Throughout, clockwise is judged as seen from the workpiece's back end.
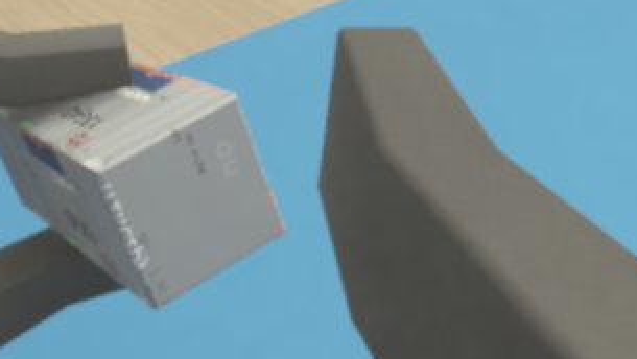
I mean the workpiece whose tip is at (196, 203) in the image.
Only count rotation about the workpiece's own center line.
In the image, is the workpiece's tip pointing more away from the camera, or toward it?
Toward

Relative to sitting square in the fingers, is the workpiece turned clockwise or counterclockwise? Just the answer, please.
Clockwise
